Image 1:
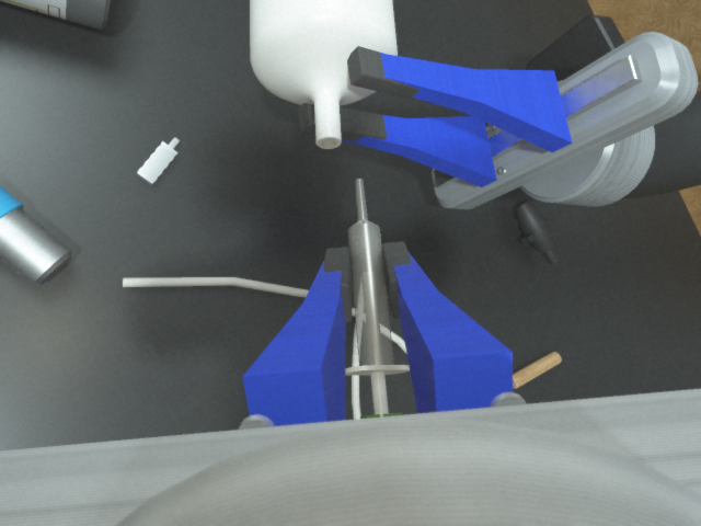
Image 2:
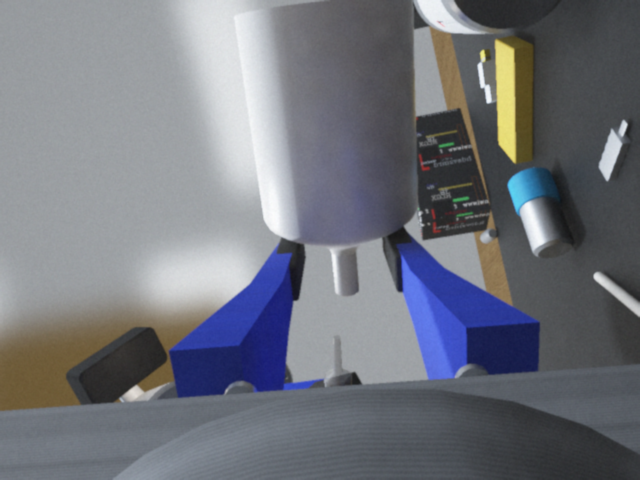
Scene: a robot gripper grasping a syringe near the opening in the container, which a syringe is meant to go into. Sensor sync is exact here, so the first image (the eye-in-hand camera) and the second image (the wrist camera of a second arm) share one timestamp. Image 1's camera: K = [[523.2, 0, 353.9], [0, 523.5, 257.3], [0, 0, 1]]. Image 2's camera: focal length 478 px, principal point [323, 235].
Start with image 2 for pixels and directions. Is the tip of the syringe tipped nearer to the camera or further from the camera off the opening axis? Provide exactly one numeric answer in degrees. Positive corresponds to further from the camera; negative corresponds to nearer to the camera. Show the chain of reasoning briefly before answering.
Tip at [336, 337]
20 mm back along its center line: [338, 376]
If it were straight, that would be at [340, 377]
The difference has a component of 0.3 px further from the camera
At about 1.51 px/mm, that's 0.3 / 1.51 = 0.2 mm
Its back end leans asin(0.2 / 20) = 1° that way, so its tip points nearer to the camera
So: -1
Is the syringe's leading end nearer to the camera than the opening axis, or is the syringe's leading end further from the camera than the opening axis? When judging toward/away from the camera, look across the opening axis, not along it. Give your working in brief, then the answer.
Image 2: tip at [336, 337], opening at [347, 291]
Image 1: tip at [359, 180], opening at [328, 143]
Let g be the gap along the axis, d the offset away from image 2's camera, and s the offset to the right in image 2
s ≈ -6.1 mm
In image 2 it looks 18.3 mm out along the axis: 0.88 g - 0.47 d - 0.01 s = 18.3
In image 1 it looks 10.6 mm across the axis (right is positive): -0.84 d - 0.55 s = 10.6
Solving: g = 16.1 mm, d = -8.6 mm
So: nearer
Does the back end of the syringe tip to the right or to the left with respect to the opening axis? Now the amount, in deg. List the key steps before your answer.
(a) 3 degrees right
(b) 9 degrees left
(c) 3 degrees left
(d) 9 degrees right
Tip at [336, 337]
20 mm back along its center line: [338, 376]
If it were straight, that would be at [340, 377]
The difference has a component of 2.6 px to the left
At about 2.35 px/mm, that's 2.6 / 2.35 = 1.1 mm
Its back end leans asin(1.1 / 20) = 3° that way, so its tip points to the right
So: c
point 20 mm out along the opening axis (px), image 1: [331, 191]
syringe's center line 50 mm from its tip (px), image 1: [371, 309]
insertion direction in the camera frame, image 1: [-0.06, -0.96, 0.27]
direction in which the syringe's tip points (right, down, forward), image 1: [-0.08, -0.94, 0.32]
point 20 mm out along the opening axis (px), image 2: [351, 332]
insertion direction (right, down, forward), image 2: [-0.09, -0.93, -0.36]
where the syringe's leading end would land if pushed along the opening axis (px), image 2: [333, 302]
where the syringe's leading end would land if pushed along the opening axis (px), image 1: [356, 141]
